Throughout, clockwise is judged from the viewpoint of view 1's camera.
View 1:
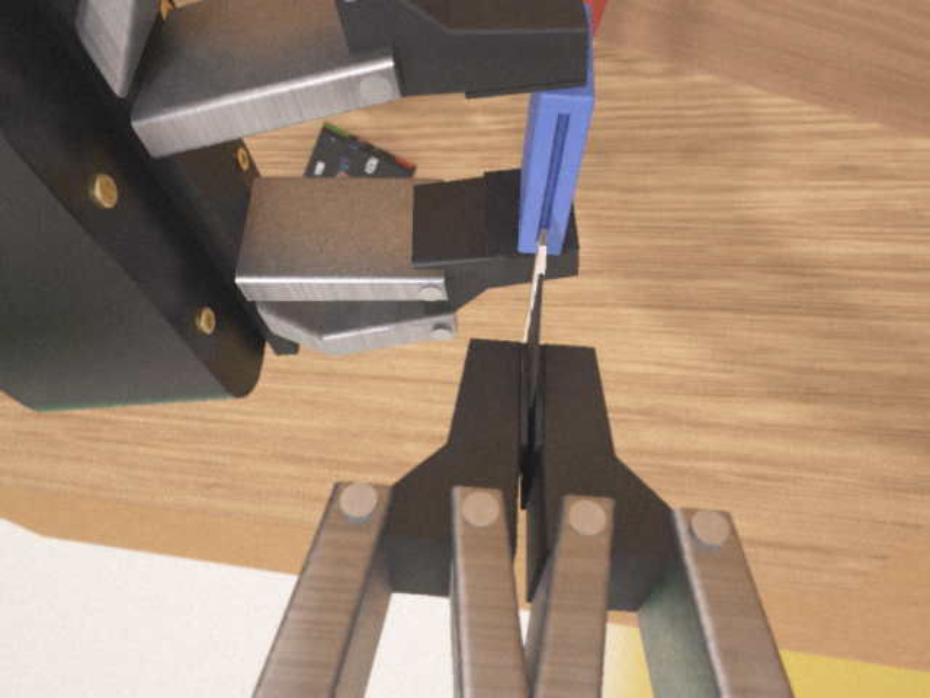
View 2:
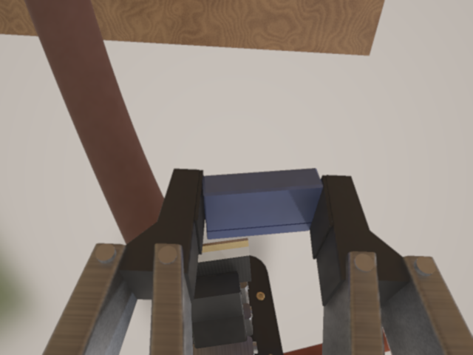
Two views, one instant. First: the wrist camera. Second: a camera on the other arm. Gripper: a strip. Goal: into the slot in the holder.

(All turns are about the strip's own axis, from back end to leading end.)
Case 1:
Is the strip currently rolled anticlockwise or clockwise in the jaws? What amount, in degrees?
clockwise, 0.1°
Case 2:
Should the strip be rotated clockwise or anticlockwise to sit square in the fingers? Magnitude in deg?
anticlockwise, 0.1°
